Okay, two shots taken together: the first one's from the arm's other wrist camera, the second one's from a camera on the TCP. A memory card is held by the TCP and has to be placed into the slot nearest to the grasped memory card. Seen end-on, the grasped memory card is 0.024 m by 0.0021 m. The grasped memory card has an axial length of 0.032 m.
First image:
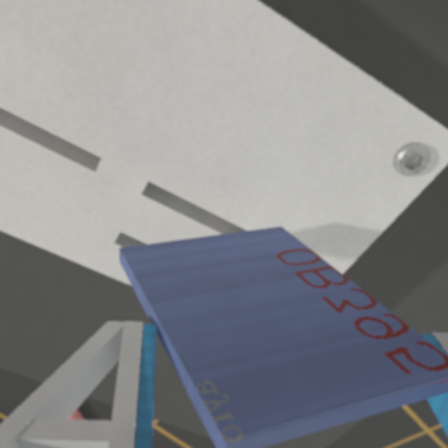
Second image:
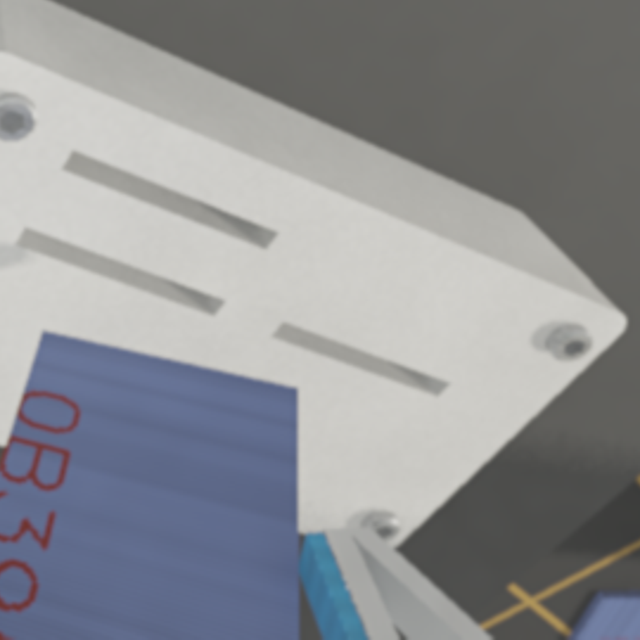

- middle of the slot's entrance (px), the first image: (213, 221)
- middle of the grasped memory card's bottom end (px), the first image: (203, 242)
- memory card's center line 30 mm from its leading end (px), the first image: (340, 396)
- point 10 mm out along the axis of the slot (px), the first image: (218, 257)
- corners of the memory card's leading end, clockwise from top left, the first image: (118, 247), (280, 225), (278, 238), (119, 261)
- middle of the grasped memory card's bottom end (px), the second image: (165, 363)
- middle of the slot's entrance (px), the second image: (123, 273)
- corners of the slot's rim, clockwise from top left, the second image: (25, 226), (227, 300), (214, 316), (14, 244)
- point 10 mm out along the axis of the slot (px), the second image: (143, 344)
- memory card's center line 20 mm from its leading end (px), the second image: (132, 572)
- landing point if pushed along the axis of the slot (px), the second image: (143, 290)
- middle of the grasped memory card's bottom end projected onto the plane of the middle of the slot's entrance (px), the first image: (200, 207)

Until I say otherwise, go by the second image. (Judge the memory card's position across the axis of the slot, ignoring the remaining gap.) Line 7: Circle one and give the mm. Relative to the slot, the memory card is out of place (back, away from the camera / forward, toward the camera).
Back, away from the camera, 3.0 mm

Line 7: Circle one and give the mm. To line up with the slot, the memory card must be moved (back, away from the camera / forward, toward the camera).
Forward, toward the camera, 3.0 mm

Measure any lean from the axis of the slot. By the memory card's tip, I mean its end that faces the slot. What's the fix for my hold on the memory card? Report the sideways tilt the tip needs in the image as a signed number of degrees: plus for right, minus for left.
-20.1°

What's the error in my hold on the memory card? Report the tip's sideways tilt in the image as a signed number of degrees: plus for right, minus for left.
20.1°

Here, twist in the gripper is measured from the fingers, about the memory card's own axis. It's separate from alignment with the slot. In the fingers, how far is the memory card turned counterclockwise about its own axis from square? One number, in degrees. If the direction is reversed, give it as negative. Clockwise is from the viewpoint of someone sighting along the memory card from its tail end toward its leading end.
0.9

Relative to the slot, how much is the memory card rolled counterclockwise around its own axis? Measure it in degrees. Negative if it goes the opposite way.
25.9

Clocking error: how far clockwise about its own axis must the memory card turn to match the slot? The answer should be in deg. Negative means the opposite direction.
25.9

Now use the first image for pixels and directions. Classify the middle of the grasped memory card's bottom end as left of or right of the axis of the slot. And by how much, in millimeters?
left, 1.8 mm

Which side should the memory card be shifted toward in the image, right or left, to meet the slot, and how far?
Right, 1.8 mm
